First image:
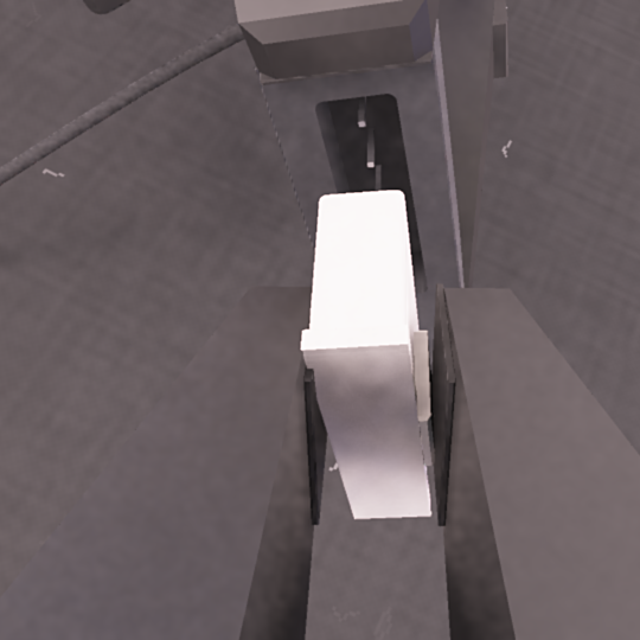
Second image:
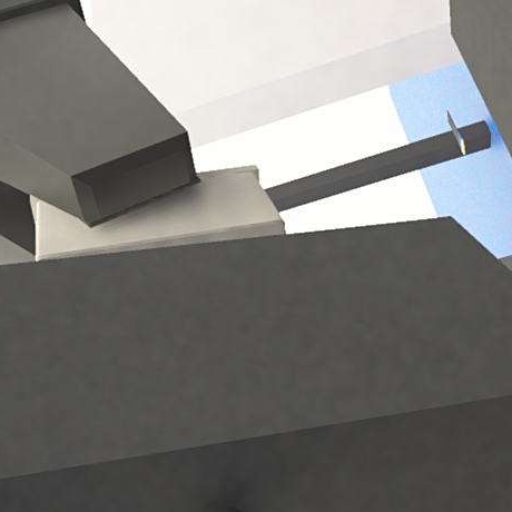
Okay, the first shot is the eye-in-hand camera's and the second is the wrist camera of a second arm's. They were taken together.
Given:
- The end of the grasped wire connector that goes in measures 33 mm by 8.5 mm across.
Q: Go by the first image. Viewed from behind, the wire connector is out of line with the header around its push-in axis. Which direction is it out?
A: Clockwise
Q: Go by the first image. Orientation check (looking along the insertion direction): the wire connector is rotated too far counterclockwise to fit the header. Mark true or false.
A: False
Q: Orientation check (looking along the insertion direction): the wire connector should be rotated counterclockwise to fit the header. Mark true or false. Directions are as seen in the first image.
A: True
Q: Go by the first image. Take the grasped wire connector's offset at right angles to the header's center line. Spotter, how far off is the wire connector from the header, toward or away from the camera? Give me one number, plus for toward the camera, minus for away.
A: -2.3 mm
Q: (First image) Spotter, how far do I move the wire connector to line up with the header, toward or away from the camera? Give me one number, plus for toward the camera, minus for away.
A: +2.3 mm
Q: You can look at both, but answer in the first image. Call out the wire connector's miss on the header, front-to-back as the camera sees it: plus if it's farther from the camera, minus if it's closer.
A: +2.3 mm
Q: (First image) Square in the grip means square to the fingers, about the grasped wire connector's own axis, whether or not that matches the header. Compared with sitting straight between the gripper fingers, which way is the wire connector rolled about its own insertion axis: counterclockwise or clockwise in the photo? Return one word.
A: counterclockwise
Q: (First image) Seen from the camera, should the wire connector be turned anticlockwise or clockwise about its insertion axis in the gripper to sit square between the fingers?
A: Clockwise
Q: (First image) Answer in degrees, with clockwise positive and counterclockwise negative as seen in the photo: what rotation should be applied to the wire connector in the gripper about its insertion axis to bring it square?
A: +6°
